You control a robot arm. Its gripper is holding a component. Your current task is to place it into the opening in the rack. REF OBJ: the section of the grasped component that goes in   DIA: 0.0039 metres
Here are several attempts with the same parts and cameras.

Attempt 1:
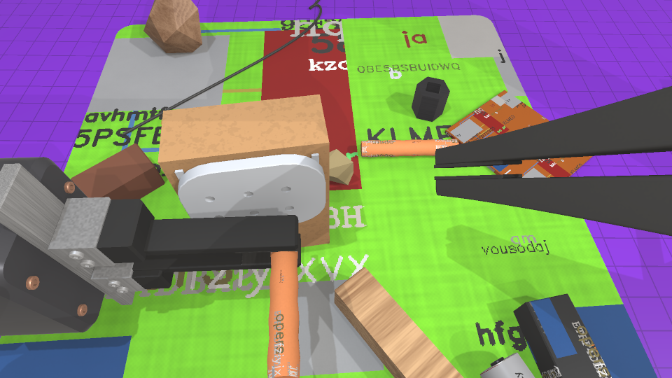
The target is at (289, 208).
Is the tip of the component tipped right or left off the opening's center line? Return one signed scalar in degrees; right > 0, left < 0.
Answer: 5
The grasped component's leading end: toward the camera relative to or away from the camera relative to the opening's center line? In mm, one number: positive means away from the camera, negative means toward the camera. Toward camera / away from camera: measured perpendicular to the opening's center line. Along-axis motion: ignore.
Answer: 0.0
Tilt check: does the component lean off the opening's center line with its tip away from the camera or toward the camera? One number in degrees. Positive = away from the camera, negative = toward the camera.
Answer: 9

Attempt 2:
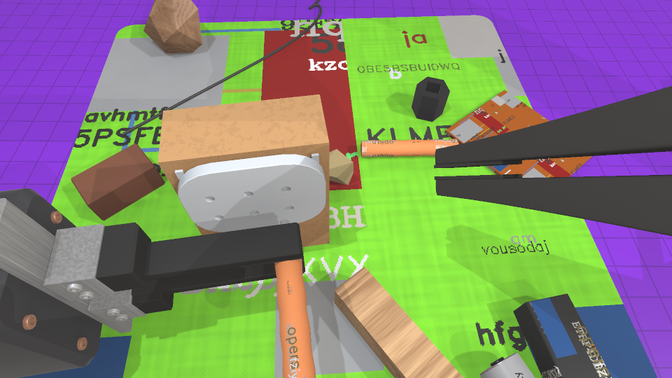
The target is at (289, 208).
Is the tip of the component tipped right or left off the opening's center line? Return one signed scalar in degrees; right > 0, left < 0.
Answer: 0
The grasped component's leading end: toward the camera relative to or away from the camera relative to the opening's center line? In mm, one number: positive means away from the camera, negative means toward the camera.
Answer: -1.2
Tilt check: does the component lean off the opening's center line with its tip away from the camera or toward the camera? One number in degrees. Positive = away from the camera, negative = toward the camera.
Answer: 5

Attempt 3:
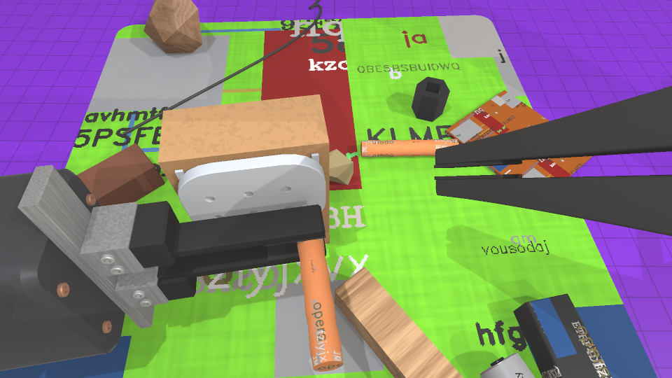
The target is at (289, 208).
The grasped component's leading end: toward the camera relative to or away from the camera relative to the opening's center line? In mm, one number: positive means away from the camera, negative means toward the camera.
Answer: -0.6
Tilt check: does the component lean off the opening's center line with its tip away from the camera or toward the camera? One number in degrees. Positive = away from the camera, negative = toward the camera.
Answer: 7

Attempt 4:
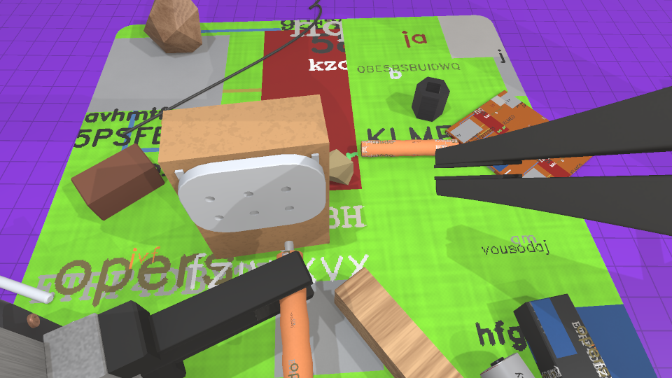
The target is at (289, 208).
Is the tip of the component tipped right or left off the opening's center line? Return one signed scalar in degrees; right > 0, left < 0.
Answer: 2
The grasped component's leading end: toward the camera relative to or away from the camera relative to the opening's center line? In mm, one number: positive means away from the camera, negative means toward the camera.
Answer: 0.2
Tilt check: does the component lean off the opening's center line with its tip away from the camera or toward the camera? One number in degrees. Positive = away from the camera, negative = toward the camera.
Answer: -2

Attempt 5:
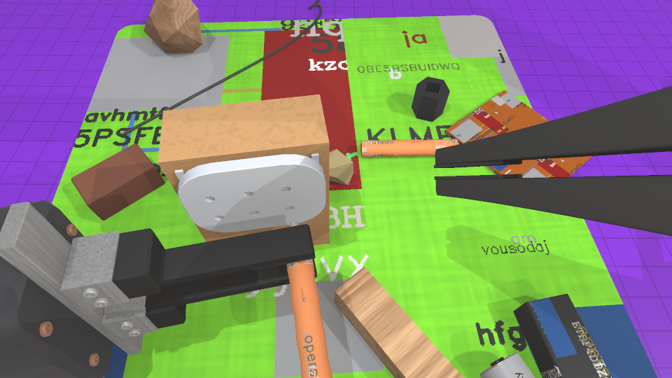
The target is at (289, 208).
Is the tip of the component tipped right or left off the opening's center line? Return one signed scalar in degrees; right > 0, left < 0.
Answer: -2
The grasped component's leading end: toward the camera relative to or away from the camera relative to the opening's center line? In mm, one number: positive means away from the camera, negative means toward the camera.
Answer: -0.6
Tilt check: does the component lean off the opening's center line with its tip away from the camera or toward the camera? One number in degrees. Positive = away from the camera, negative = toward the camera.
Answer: -4
